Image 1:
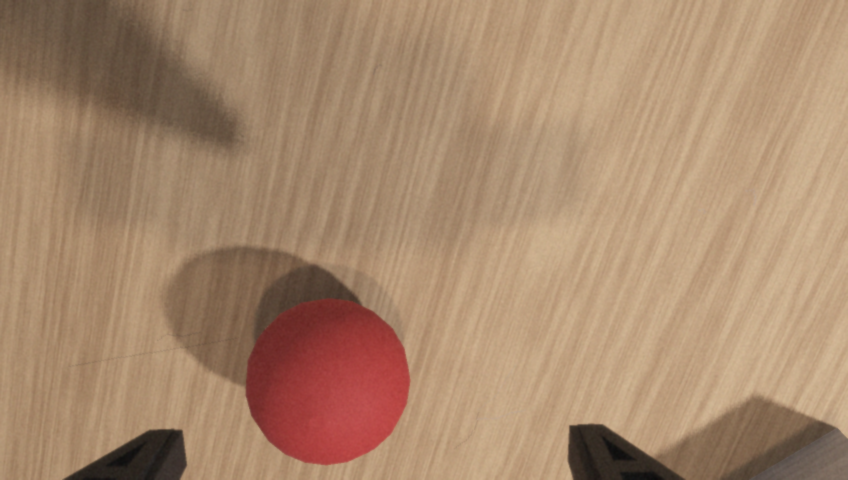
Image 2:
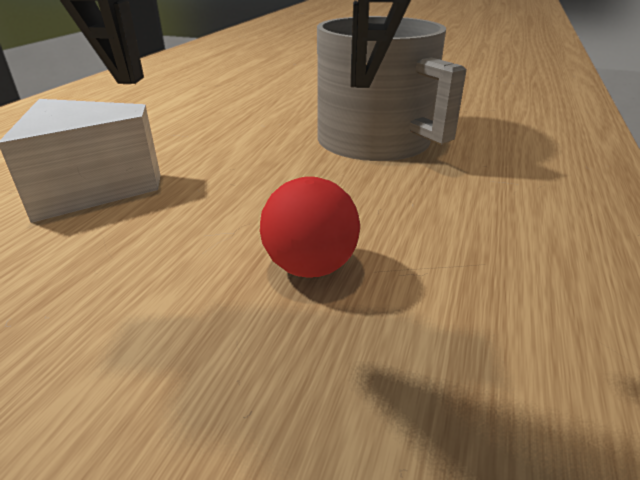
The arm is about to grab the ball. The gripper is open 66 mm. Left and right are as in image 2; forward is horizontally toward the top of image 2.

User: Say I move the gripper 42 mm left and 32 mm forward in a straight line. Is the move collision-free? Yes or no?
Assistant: Yes
